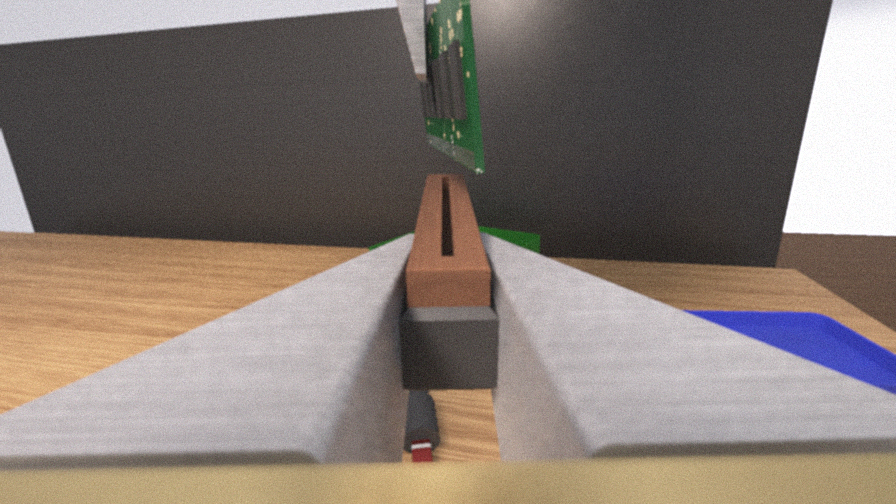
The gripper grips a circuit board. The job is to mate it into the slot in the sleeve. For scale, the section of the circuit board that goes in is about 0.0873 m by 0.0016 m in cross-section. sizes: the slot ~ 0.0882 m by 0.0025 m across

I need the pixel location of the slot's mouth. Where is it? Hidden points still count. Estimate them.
(446,202)

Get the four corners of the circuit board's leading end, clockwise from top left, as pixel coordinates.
(428,143), (432,143), (482,171), (474,172)

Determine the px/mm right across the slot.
3.6

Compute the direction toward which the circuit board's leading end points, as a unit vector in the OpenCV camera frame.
[0.12, 0.94, 0.33]

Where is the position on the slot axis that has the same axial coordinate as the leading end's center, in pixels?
(445,157)

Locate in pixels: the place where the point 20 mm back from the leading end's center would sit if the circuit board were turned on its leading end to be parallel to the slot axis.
(445,77)

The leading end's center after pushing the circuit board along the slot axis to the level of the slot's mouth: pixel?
(447,195)

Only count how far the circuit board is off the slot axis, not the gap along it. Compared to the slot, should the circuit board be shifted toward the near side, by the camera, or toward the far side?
Toward the near side, 9 mm.

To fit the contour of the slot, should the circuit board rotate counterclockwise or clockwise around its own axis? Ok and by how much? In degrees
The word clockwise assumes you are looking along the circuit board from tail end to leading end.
8.1° clockwise

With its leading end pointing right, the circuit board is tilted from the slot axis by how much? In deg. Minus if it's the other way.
5.9

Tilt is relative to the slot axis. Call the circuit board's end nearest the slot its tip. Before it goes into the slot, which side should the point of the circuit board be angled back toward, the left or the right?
It should be angled back toward the left.

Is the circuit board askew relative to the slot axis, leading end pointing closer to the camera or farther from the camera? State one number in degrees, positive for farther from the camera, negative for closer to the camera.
0.0

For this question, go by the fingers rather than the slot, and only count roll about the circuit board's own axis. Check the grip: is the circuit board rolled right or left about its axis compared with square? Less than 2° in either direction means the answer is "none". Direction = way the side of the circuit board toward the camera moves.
Right

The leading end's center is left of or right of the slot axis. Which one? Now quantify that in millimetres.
0 mm

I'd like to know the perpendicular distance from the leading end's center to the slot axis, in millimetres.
9
